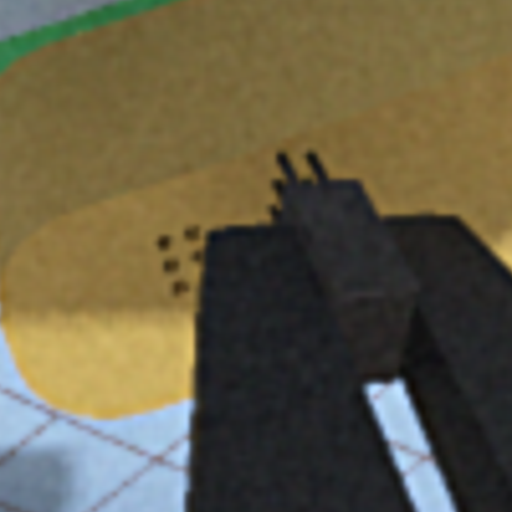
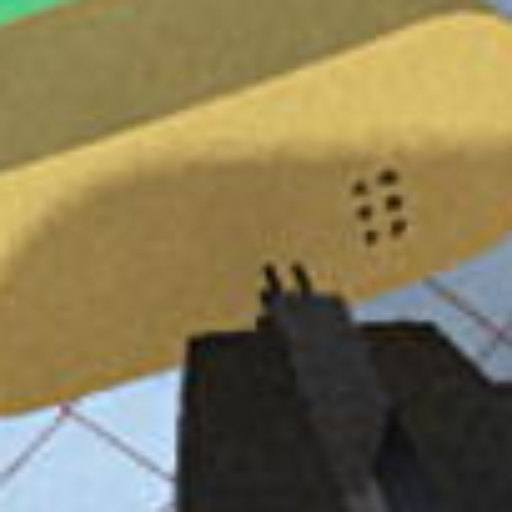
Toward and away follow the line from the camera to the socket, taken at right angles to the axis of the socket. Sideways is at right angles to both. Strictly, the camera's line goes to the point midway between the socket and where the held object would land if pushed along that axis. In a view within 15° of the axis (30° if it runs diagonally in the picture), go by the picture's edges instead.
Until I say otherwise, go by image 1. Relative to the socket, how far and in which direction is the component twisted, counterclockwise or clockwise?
It's twisted 20° clockwise.
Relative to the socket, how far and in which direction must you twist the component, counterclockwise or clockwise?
Twist it 20° counterclockwise.
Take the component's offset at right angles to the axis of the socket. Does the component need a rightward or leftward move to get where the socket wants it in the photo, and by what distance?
Leftward, 10.4 mm
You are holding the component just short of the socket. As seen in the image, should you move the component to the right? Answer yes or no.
No
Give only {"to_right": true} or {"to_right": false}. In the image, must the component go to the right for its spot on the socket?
{"to_right": false}
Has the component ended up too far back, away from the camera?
No
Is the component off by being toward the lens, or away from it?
Toward the lens, 3.8 mm.
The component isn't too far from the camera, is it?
No, it isn't.
